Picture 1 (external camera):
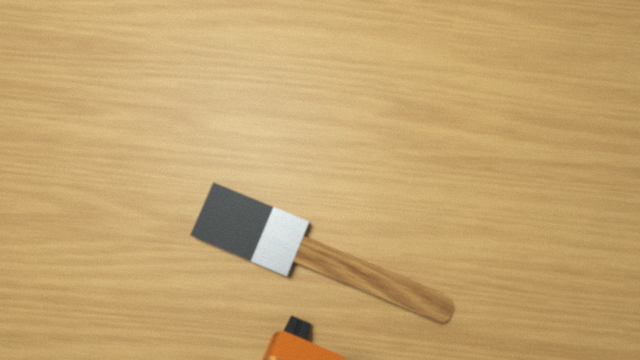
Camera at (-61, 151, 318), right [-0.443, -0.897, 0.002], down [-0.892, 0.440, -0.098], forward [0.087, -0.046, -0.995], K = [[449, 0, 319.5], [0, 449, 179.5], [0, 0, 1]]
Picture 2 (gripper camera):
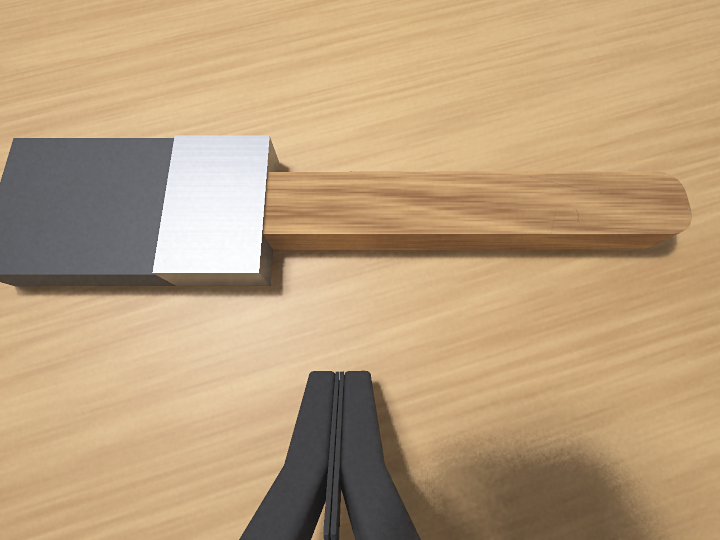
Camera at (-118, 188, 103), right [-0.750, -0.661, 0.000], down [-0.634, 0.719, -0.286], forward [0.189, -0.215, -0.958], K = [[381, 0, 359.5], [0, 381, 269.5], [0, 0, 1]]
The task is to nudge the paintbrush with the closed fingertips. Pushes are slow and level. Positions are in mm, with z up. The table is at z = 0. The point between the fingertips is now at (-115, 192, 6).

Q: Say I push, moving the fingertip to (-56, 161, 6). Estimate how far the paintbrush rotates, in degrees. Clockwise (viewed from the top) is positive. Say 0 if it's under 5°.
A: 0

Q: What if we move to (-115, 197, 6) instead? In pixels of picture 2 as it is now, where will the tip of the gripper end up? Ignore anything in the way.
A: (325, 403)
